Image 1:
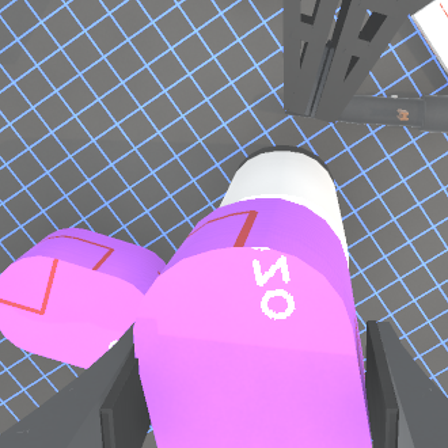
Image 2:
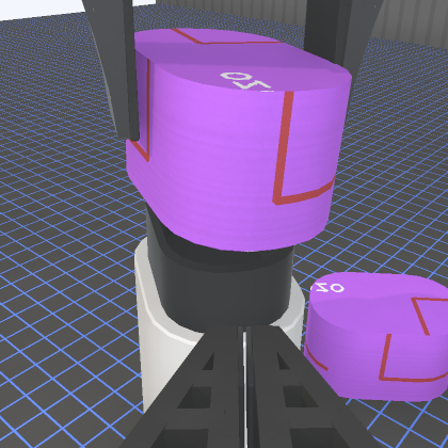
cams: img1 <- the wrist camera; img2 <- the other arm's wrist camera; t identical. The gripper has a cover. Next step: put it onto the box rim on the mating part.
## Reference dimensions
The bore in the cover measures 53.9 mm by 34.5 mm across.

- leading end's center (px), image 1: (272, 320)
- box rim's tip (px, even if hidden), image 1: (271, 329)
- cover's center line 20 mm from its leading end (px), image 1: (262, 367)
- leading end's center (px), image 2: (221, 188)
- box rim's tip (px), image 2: (215, 216)
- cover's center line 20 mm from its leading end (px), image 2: (227, 106)
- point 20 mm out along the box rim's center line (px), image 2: (216, 143)
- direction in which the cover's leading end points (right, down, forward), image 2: [-0.08, 0.89, 0.44]
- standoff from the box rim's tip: 11.8 mm
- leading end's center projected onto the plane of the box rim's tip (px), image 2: (220, 232)
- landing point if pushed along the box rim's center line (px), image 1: (274, 297)
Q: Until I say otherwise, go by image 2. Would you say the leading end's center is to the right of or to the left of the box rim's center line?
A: right
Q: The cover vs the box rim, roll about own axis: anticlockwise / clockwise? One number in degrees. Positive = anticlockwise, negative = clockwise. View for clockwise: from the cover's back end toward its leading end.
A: 10
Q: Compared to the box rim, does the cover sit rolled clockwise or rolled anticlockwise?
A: anticlockwise
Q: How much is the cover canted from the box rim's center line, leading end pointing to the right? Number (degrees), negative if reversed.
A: -3
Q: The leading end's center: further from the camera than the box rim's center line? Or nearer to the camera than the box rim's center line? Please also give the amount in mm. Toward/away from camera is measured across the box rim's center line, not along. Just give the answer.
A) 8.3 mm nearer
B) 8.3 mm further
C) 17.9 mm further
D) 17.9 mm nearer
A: A
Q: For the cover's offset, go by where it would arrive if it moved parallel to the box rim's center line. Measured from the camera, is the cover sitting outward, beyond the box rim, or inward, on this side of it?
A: Inward
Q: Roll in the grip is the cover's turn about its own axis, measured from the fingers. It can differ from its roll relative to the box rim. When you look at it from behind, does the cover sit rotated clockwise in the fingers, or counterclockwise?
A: counterclockwise
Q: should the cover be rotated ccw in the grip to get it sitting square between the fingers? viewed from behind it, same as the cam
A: no
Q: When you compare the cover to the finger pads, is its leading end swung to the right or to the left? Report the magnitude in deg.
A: 3 deg left
